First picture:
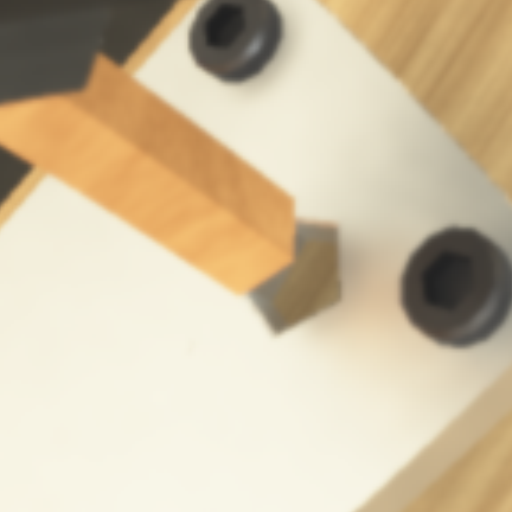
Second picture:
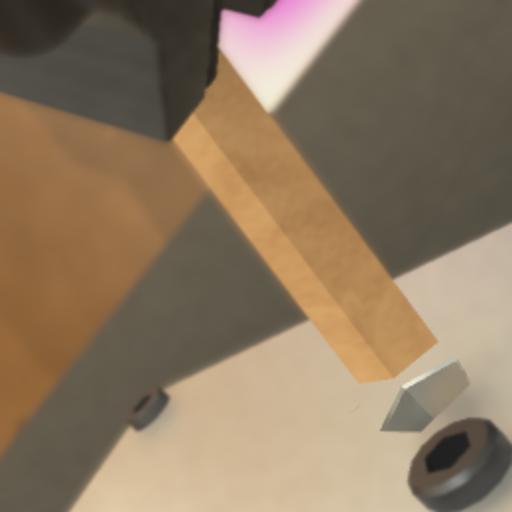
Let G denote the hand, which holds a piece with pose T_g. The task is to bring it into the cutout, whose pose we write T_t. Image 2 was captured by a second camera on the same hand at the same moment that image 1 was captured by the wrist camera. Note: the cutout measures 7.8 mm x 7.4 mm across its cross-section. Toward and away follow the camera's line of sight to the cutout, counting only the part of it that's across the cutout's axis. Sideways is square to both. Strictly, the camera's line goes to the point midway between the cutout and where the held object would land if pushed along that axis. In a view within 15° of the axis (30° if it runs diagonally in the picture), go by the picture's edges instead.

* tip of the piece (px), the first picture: [254, 241]
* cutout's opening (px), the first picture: [291, 271]
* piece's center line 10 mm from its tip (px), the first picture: [148, 167]
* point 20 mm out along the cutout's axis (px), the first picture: [87, 154]
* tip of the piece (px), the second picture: [399, 356]
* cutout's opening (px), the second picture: [424, 397]
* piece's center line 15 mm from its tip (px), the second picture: [282, 200]
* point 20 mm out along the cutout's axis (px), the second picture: [247, 212]
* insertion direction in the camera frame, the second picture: [0.71, 0.68, 0.19]
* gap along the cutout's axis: 3.7 mm
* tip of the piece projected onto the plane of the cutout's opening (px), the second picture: [430, 389]
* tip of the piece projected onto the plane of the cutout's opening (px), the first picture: [286, 261]
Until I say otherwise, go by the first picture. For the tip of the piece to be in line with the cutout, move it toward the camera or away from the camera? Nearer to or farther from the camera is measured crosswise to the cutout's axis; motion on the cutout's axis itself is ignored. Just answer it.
toward
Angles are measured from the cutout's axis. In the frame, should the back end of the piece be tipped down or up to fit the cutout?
down
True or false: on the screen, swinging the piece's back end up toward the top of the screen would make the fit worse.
True
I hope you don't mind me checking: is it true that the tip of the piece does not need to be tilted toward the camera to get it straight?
Yes
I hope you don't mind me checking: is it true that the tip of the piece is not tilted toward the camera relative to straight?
No
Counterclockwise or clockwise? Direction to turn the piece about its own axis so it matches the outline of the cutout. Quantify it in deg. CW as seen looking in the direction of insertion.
3.4° clockwise
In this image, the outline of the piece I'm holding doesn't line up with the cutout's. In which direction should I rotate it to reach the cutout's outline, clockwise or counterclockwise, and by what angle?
Clockwise, 3.4°.
